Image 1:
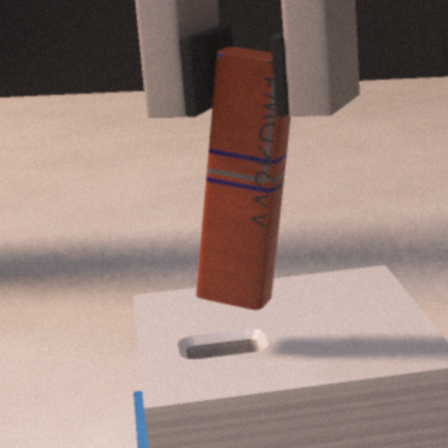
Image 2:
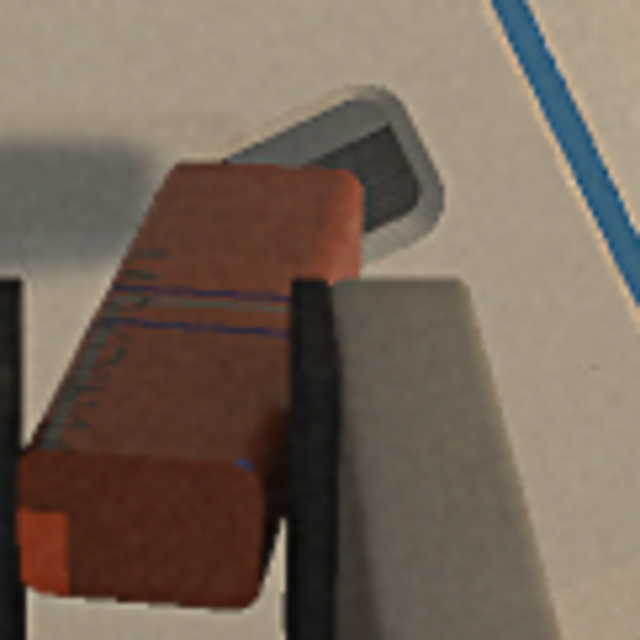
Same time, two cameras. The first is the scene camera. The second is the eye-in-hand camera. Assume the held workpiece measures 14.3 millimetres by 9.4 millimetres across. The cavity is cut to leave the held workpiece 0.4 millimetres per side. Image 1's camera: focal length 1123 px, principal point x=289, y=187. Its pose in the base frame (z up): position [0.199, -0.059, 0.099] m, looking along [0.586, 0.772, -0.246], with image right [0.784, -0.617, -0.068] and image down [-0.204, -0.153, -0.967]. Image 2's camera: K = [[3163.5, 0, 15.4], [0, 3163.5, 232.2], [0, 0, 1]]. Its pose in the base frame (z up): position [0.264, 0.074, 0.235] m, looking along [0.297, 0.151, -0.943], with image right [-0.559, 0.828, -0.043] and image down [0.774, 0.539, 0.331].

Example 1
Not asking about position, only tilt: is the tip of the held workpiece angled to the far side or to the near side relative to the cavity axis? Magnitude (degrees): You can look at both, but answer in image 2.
0.2° to the near side
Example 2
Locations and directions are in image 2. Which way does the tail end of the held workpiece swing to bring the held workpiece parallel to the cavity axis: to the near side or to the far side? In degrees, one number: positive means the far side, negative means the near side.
-0.2
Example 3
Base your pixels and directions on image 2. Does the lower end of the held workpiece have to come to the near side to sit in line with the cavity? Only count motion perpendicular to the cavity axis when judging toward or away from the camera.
no
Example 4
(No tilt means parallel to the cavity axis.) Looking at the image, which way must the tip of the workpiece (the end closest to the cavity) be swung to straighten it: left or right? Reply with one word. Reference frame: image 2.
left
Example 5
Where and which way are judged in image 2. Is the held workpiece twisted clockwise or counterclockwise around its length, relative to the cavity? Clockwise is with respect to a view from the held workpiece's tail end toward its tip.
clockwise
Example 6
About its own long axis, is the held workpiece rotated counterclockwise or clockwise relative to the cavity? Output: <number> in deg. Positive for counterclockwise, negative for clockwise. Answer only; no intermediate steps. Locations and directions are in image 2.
-26.6
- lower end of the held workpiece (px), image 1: x=233, y=297
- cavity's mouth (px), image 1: x=222, y=343
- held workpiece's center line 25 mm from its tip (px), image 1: x=245, y=179
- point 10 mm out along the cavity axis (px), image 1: x=218, y=298
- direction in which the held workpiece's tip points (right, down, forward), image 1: [-0.10, 0.96, 0.27]
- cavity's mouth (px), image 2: x=311, y=196
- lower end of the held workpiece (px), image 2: x=262, y=225
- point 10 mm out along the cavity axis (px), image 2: x=317, y=241
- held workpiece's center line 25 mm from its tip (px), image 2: x=207, y=360
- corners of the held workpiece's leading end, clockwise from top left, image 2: x=164, y=158, x=364, y=169, x=361, y=293, x=164, y=280
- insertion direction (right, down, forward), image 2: [0.04, -0.33, 0.94]
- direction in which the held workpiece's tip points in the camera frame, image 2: [0.21, -0.35, 0.91]
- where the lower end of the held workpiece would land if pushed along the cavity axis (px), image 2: x=258, y=177
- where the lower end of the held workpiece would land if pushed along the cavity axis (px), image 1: x=238, y=347
